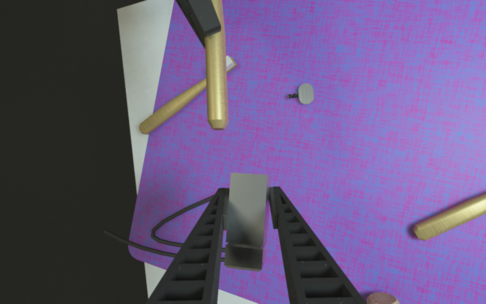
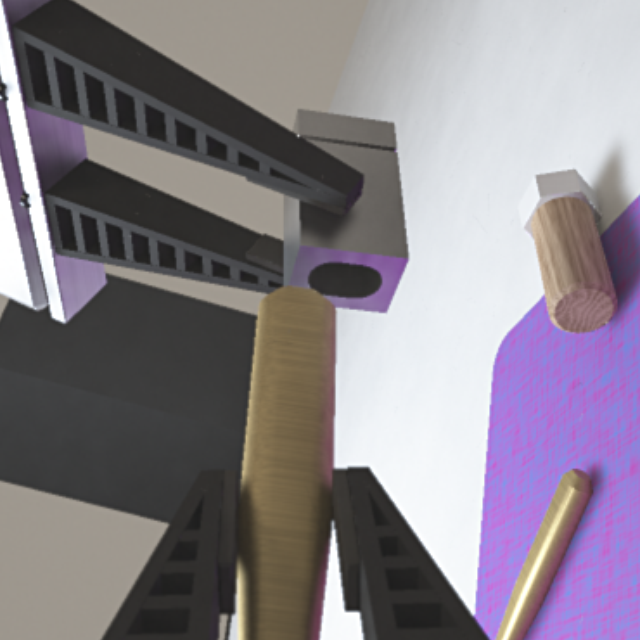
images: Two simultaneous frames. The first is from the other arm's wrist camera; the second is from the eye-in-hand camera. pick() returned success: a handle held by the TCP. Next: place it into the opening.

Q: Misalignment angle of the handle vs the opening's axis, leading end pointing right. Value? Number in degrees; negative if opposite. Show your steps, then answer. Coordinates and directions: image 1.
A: Leading end at [218, 129]
50 mm back along its center line: [215, 38]
If it were straight, that would be at [225, 41]
The difference has a component of 10.0 px left
At about 1.81 px/mm, that's 10.0 / 1.81 = 5.5 mm
Its tail end leans asin(5.5 / 50) = 6° that way, so its leading end points right
Final answer: +6
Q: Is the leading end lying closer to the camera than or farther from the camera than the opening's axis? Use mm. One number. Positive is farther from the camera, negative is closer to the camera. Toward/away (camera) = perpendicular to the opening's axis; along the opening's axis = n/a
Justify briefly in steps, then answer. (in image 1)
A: Image 1: leading end at [218, 129], opening at [252, 174]
Image 2: leading end at [298, 298], opening at [345, 280]
Let g be the gap along the axis, d the offset away from image 1's camera, and s the offset to the right in image 1
s ≈ -20.5 mm
In image 1 it looks 23.2 mm out along the axis: 1.0 g - 0.04 d = 23.2
In image 2 it looks -9.5 mm across the axis (right is positive): 1.0 d - 0.06 s = -9.5
Solving: g = 22.8 mm, d = -10.7 mm
Final answer: -10.7
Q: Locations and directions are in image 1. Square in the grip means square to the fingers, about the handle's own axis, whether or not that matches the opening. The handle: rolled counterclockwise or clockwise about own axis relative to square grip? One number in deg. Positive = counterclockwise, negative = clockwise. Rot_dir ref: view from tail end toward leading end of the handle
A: -10
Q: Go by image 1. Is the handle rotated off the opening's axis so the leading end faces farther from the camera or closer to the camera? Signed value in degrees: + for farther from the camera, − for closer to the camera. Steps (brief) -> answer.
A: Leading end at [218, 129]
50 mm back along its center line: [215, 38]
If it were straight, that would be at [225, 41]
The difference has a component of 2.2 px closer to the camera
At about 0.91 px/mm, that's 2.2 / 0.91 = 2.4 mm
Its tail end leans asin(2.4 / 50) = 3° that way, so its leading end points farther from the camera
Final answer: +3
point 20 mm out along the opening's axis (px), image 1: [254, 140]
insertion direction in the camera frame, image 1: [-0.07, 0.99, -0.12]
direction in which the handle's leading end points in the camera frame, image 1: [0.04, 1.00, -0.07]
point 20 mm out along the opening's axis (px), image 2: [348, 349]
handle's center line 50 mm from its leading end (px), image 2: [286, 504]
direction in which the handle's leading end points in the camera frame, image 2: [0.07, -0.71, 0.70]
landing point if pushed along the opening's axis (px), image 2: [297, 217]
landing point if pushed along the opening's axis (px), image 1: [215, 171]
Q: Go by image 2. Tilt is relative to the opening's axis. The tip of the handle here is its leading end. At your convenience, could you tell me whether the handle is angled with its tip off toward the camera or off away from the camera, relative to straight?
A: Away
